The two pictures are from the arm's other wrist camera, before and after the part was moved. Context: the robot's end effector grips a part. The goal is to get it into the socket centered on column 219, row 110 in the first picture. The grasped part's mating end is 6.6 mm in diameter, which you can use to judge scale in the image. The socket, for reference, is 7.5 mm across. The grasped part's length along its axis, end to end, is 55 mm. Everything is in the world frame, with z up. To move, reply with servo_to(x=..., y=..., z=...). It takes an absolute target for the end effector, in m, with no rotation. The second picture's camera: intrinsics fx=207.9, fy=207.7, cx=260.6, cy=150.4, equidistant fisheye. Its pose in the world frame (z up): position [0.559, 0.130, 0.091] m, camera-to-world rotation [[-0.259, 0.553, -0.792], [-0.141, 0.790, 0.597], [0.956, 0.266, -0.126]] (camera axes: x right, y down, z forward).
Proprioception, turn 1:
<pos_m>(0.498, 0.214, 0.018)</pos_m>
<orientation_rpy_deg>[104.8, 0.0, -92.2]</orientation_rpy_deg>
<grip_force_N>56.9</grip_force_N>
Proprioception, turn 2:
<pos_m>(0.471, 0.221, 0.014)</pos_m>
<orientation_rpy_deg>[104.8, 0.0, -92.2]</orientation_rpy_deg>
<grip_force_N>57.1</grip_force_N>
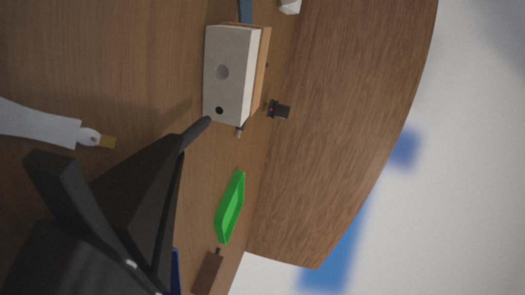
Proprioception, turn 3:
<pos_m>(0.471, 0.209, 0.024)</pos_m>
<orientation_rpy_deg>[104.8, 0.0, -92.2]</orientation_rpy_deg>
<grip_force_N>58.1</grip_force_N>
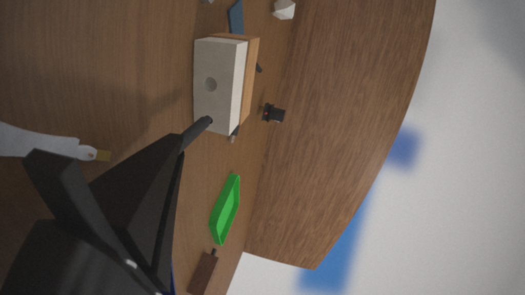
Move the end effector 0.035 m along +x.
servo_to(x=0.506, y=0.209, z=0.024)
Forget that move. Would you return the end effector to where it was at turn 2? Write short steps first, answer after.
Now at (0.471, 0.209, 0.024)
Move by (0.000, 0.012, -0.010)
x: 0.471 + 0.000 = 0.471
y: 0.209 + 0.012 = 0.221
z: 0.024 - 0.010 = 0.014
Answer: servo_to(x=0.471, y=0.221, z=0.014)
